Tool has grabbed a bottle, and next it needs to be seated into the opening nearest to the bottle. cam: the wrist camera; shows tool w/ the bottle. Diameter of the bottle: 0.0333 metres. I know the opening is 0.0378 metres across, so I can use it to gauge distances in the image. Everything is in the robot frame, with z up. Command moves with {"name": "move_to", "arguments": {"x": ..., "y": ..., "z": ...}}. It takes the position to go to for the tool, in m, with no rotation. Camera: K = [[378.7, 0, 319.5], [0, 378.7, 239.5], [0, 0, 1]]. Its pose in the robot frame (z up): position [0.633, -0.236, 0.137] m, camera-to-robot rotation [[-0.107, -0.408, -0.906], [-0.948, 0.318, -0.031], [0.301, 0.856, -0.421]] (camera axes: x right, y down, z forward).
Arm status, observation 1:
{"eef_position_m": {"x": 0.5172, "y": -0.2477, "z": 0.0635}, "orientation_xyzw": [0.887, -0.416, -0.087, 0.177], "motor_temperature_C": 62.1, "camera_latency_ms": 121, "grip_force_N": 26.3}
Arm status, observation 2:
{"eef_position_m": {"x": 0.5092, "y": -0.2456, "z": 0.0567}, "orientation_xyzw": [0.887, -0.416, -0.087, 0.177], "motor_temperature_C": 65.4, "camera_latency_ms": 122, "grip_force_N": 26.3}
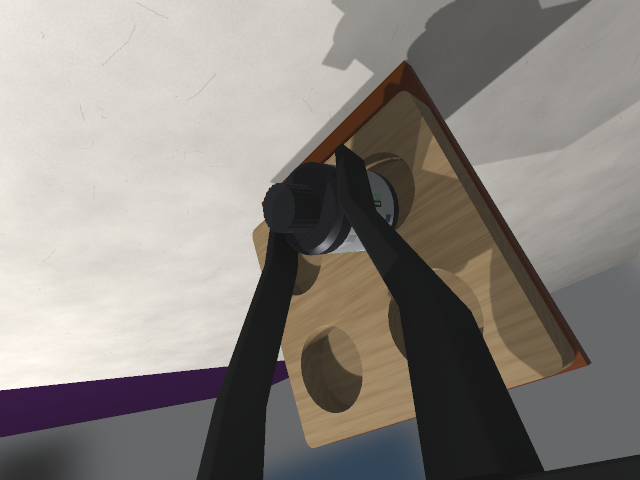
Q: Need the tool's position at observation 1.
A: {"x": 0.5172, "y": -0.2477, "z": 0.0635}
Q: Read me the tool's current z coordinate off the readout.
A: 0.0567 m
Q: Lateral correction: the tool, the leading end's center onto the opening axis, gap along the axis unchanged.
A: {"name": "move_to", "arguments": {"x": 0.5123, "y": -0.2492, "z": 0.0513}}
